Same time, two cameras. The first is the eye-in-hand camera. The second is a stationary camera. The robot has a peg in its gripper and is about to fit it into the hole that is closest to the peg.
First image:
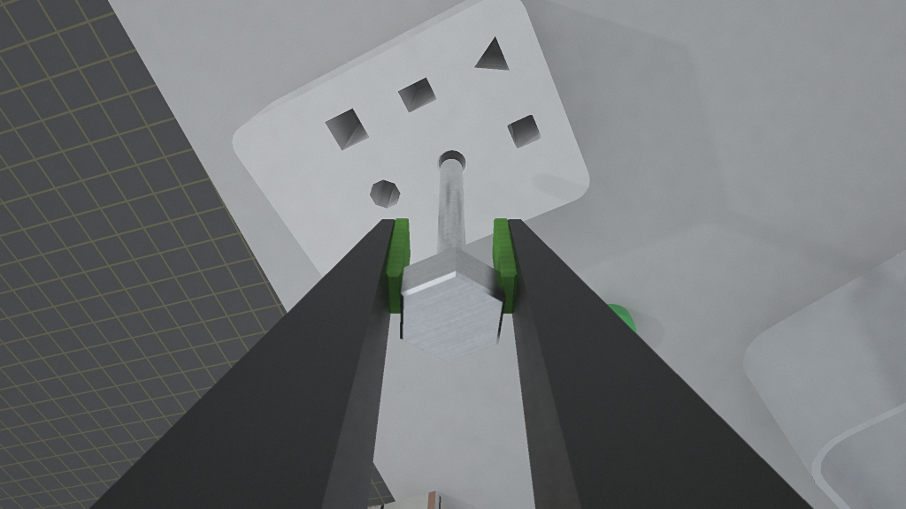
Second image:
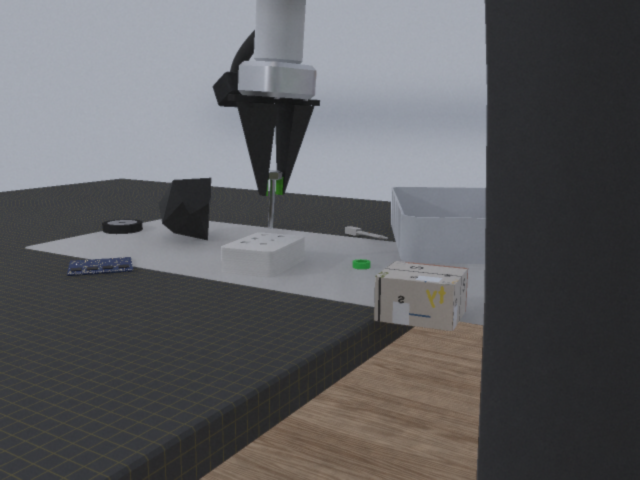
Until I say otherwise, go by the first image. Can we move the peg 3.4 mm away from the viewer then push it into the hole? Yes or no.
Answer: No. Tilt the peg's tail end 2° to the left and 3° toward the viewer, pivoting on its leading end. Then make that move, and slide it straight in.
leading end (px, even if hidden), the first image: (451, 165)
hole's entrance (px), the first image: (452, 164)
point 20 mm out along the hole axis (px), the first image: (449, 195)
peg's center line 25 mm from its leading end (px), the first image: (451, 217)
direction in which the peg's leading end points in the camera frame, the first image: [0.00, -0.54, 0.84]
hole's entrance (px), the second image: (272, 239)
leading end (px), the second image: (270, 229)
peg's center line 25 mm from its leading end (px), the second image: (271, 203)
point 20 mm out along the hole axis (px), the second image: (272, 219)
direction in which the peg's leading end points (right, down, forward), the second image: [-0.06, 0.97, 0.22]
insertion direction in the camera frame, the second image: [-0.01, 0.98, 0.20]
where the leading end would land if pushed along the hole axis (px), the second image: (270, 239)
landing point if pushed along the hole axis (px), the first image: (452, 151)
